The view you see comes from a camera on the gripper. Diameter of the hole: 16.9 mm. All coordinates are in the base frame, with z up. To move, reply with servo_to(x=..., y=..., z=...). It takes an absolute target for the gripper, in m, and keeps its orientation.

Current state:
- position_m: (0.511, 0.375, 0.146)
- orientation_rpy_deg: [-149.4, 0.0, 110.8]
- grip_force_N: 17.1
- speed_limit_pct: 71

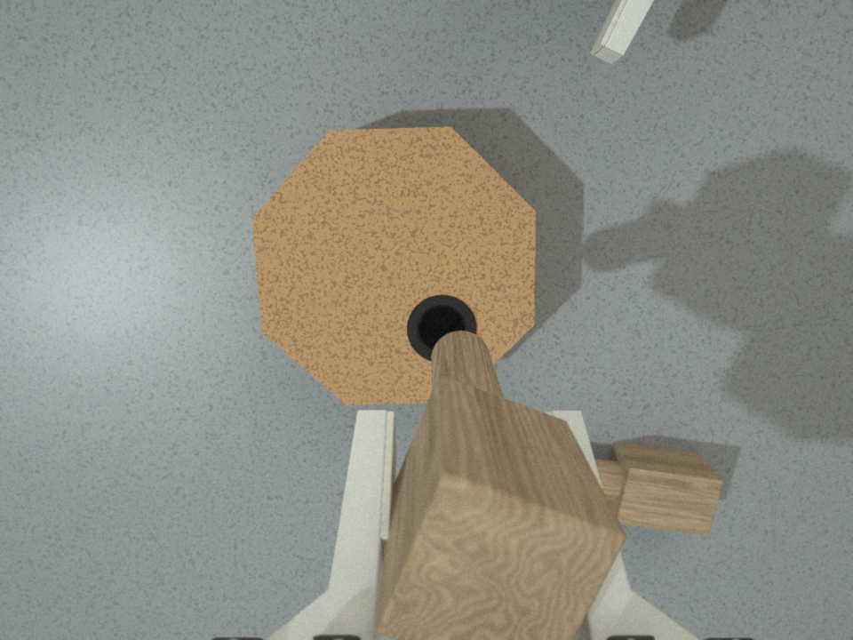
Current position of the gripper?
(0.511, 0.375, 0.146)

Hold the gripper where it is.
servo_to(x=0.511, y=0.375, z=0.146)

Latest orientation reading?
[-149.4, 0.0, 110.8]
